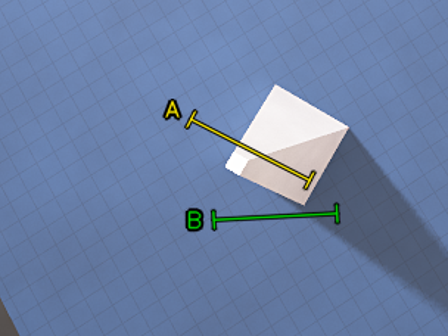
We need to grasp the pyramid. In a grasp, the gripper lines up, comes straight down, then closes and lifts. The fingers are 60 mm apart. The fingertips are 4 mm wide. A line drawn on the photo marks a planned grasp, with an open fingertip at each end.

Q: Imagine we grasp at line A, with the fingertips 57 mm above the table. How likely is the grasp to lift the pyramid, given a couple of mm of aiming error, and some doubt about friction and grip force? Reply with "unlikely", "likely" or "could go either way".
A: likely
